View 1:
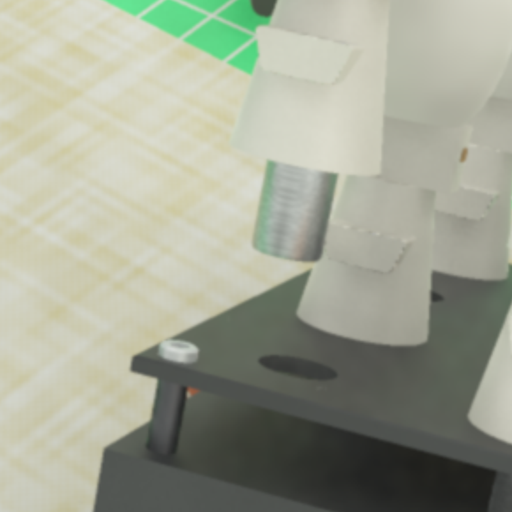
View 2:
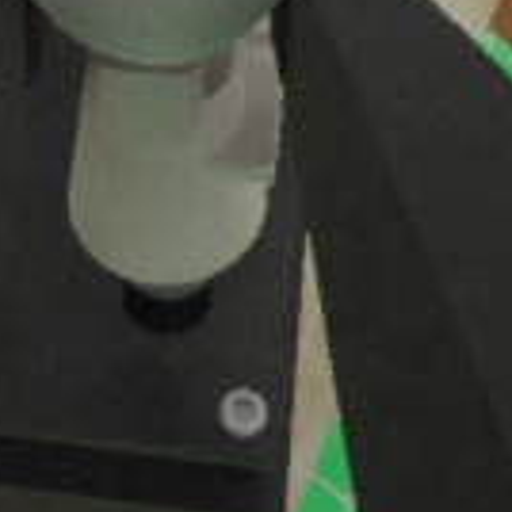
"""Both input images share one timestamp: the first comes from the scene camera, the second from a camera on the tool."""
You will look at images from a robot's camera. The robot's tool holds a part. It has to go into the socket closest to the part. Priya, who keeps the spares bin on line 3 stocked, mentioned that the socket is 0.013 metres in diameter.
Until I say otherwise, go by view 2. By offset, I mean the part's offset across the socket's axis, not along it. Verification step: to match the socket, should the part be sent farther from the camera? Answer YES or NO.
YES

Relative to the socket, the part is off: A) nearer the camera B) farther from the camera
A
